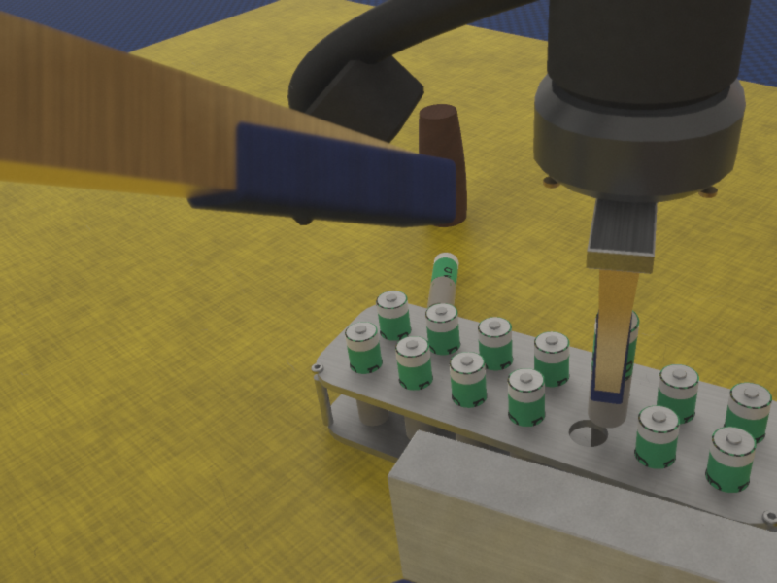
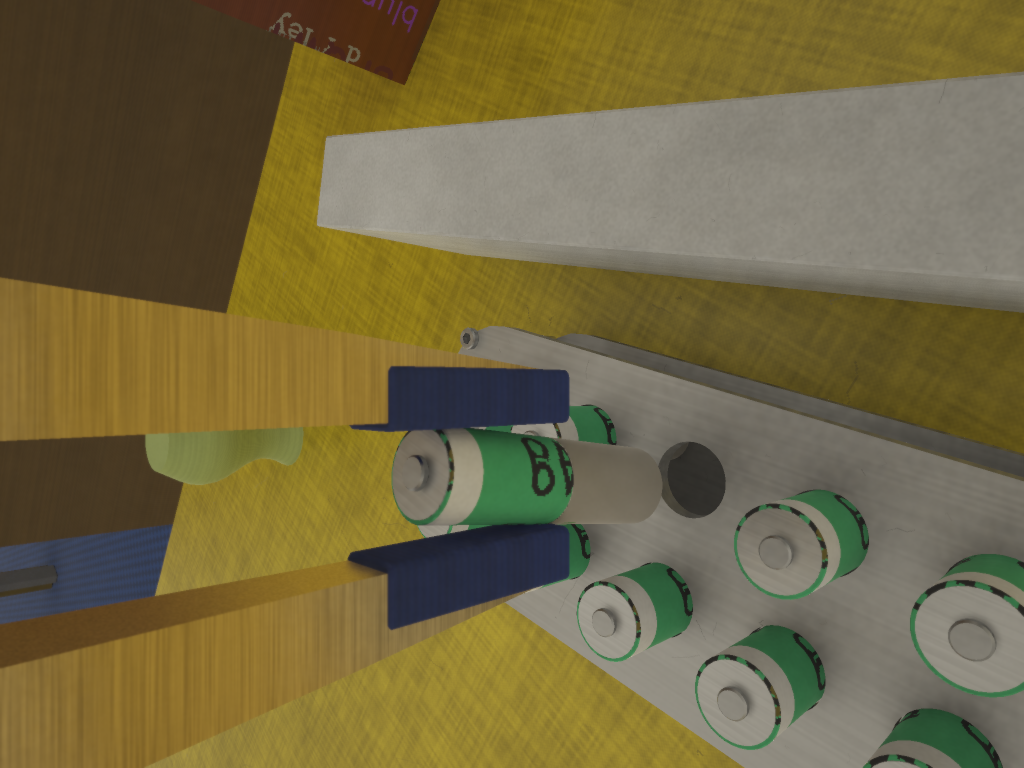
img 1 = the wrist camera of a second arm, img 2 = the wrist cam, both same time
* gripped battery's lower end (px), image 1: (606, 413)
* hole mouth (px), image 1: (588, 433)
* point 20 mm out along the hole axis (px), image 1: (590, 394)
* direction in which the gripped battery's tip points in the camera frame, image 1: [0.11, 0.73, 0.68]
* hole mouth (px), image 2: (690, 479)
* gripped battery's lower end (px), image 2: (631, 485)
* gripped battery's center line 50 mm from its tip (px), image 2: (419, 473)
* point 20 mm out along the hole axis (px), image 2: (631, 490)
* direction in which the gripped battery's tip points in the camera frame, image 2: [0.71, 0.13, 0.69]
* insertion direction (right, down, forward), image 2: [0.69, 0.01, 0.72]
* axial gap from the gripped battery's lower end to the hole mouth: 10.6 mm
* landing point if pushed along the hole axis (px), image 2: (661, 479)
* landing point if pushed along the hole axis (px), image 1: (605, 434)

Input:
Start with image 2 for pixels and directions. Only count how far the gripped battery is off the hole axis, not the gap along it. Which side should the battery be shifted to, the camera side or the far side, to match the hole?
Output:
The camera side, 6.4 mm.

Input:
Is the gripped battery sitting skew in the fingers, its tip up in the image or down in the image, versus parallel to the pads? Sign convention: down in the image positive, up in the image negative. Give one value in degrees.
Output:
8

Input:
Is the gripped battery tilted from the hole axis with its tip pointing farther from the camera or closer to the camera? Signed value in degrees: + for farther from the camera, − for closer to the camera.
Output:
0

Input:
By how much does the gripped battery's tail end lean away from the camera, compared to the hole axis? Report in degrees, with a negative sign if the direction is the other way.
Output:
0

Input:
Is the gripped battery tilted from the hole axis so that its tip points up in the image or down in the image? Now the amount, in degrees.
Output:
down, 8°

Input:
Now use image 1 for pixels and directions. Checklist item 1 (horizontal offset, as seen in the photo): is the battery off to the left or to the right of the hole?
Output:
Right
